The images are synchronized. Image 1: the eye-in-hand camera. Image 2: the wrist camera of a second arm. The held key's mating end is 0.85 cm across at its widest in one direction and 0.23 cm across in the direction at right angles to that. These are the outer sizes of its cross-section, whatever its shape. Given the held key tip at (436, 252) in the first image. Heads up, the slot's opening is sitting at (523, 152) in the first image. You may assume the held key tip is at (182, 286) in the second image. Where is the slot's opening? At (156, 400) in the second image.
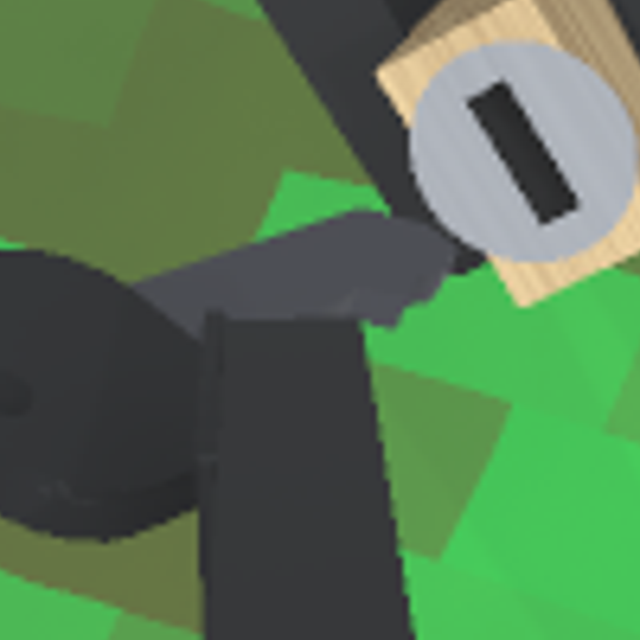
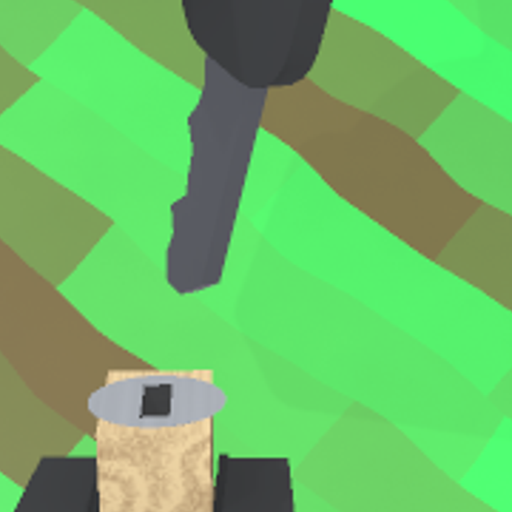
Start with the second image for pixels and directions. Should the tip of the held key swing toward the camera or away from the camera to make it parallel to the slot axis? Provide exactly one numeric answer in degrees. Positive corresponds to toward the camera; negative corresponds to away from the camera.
16.0

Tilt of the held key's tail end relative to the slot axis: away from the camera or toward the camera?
Toward

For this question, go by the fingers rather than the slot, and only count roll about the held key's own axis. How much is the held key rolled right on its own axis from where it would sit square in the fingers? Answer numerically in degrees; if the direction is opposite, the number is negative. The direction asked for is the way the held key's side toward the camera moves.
-27.1

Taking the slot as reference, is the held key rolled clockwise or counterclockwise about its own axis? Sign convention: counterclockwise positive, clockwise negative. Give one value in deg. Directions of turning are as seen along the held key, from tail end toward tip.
33.9

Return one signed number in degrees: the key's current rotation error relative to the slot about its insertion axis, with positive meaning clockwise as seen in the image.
-33.9
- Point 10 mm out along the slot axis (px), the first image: (481, 208)
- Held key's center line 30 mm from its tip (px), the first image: (110, 370)
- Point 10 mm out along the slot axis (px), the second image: (153, 309)
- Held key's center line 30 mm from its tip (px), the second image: (246, 18)
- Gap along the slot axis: 12.2 mm
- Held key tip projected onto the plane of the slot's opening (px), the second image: (185, 397)
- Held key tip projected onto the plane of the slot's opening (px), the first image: (489, 182)

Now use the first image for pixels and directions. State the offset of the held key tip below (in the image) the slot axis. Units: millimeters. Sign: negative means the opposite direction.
2.2

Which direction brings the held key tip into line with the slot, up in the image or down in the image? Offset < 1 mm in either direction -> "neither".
Up
